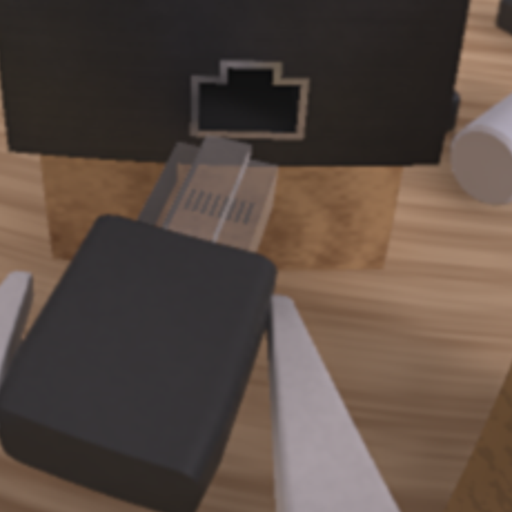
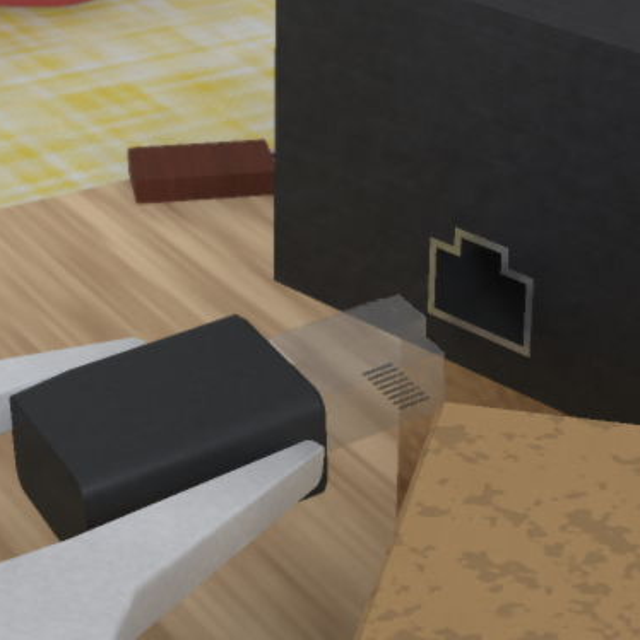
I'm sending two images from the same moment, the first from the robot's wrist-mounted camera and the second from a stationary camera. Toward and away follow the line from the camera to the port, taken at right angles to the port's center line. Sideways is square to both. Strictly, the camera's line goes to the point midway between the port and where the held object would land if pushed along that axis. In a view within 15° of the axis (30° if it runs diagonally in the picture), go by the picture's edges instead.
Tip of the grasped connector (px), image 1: x=226, y=173
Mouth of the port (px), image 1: x=248, y=108
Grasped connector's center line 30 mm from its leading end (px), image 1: x=131, y=385
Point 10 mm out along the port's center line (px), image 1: x=250, y=159
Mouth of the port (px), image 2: x=479, y=296
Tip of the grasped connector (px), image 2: x=414, y=351
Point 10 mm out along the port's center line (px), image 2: x=412, y=328
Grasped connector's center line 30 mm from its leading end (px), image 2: x=140, y=451
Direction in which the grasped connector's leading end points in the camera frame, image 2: [0.84, -0.22, 0.50]
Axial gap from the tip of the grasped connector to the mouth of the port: 6.9 mm
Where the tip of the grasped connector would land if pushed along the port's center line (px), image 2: x=459, y=328
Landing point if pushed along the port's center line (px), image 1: x=226, y=138
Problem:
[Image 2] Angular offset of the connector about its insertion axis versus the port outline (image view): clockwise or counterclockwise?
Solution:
clockwise
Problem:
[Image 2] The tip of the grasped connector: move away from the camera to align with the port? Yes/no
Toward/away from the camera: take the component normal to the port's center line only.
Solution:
No
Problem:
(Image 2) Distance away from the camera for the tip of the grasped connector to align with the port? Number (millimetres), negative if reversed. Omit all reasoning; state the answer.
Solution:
-4.8
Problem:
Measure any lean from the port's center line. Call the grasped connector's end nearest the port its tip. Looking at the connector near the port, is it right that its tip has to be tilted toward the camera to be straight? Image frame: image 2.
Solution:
No
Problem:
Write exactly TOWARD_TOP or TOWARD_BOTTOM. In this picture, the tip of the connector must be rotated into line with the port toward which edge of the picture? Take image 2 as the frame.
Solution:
TOWARD_TOP
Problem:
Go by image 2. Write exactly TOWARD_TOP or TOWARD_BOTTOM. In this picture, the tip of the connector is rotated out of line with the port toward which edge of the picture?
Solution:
TOWARD_BOTTOM
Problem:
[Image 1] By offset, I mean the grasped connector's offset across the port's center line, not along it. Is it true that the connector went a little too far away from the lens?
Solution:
Yes
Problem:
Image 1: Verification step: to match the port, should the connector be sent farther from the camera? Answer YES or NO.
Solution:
NO
